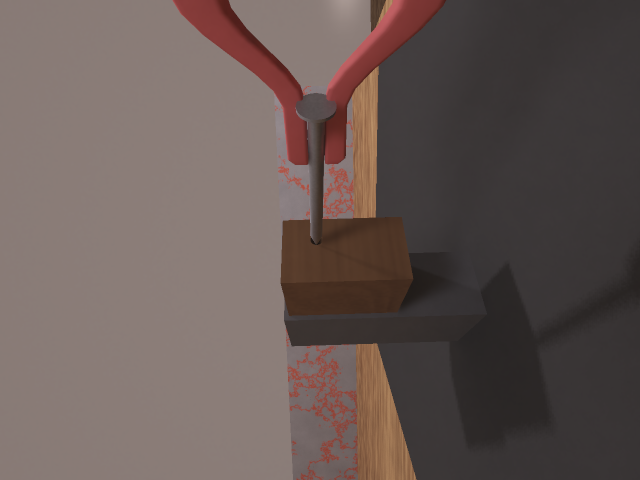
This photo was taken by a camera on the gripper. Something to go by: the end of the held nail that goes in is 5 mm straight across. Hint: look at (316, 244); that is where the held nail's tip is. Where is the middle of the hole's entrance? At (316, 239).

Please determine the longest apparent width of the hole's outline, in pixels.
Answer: 12
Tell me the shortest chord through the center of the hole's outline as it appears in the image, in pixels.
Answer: 10
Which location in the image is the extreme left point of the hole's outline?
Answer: (310, 239)
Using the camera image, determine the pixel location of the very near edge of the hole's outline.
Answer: (316, 244)
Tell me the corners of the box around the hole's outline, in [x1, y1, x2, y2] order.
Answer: [310, 234, 322, 244]
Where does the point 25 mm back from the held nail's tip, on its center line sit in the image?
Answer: (316, 210)
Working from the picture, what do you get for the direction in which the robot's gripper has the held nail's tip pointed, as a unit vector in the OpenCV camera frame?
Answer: [-0.01, 0.52, 0.85]
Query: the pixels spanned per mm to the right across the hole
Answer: 2.2
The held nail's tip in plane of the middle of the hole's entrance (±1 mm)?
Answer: yes
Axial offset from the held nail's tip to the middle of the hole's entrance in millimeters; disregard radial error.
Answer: 0.2 mm
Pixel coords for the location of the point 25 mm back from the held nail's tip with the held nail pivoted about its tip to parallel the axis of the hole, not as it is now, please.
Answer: (314, 209)
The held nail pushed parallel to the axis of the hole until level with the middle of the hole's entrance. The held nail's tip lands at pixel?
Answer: (316, 244)
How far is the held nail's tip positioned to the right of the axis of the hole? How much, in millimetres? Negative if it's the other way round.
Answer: -0.1
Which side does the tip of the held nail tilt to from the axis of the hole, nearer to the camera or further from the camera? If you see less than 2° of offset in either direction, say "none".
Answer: none
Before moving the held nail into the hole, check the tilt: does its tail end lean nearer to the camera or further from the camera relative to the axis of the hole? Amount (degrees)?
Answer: 1° nearer
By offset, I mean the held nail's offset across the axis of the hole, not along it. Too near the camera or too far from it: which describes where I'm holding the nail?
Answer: Too near the camera.
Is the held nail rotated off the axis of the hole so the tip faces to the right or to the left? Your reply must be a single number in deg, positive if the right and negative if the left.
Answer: -1
